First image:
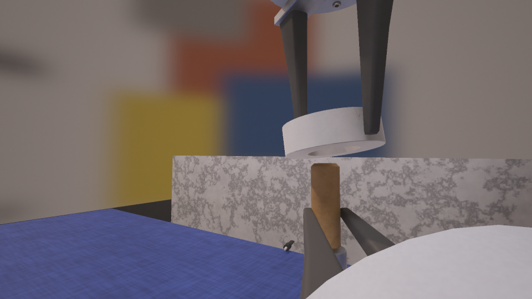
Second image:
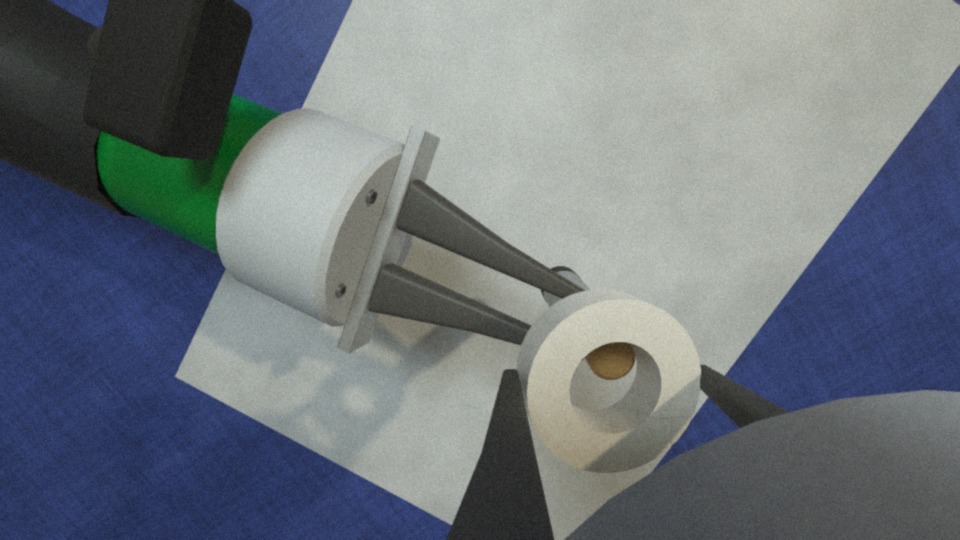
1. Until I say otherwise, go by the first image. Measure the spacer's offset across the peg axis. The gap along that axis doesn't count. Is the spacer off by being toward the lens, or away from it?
Toward the lens, 5.3 mm.
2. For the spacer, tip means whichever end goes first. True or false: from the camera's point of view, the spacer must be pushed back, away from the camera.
True
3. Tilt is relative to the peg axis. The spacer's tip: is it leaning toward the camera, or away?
toward
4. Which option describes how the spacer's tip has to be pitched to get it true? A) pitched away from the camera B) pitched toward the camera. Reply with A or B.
A
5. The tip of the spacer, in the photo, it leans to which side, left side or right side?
right
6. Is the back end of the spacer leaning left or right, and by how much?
Left, 7.3°
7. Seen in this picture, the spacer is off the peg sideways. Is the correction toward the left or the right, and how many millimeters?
Toward the left, 4.2 mm
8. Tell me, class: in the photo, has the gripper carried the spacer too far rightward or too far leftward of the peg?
It has carried it too far rightward.
